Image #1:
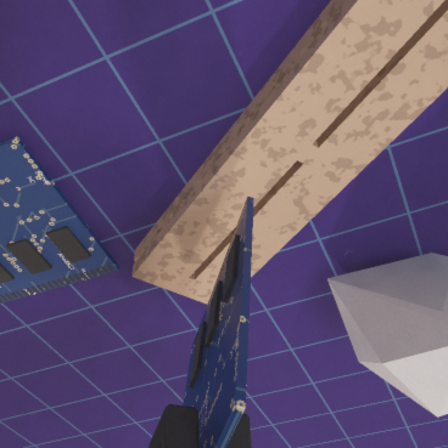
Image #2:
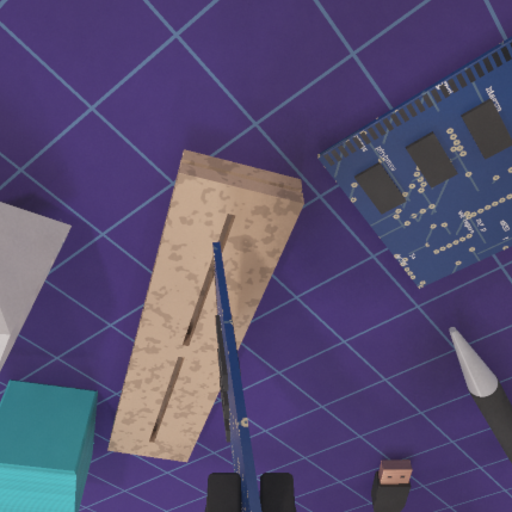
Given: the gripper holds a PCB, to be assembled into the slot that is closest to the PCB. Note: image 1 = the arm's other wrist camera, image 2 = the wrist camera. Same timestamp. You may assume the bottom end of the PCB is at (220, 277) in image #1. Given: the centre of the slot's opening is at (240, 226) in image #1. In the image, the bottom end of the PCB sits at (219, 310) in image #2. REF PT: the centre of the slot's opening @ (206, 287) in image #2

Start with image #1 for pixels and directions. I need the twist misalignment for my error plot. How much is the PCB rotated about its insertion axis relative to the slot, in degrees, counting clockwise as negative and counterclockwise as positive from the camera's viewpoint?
17°
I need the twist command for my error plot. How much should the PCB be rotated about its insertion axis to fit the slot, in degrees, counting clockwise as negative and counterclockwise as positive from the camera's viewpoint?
-17°
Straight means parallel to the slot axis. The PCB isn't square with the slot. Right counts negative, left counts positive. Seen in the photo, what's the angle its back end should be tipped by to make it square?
-6°
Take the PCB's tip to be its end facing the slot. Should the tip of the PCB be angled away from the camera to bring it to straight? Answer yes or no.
no
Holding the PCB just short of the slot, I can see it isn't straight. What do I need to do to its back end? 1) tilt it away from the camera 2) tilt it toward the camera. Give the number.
1
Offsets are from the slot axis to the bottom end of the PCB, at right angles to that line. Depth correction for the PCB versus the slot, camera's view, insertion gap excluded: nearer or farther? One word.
nearer
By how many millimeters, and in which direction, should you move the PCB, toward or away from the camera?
4.1 mm toward the camera
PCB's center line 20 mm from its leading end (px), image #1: (213, 336)
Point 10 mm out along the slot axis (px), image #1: (243, 254)
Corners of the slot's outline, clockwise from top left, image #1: (296, 161), (303, 164), (195, 279), (189, 277)
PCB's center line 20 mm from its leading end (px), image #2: (230, 385)
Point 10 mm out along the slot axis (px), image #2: (203, 314)
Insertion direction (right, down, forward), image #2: [0.00, -0.63, 0.78]
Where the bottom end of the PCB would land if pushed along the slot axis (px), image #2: (222, 271)
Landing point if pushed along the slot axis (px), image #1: (218, 237)
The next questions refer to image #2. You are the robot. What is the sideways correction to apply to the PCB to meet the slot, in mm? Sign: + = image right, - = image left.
-4.0 mm
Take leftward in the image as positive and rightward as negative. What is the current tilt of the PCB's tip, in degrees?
10°
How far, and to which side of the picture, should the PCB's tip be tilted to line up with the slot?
10° to the right
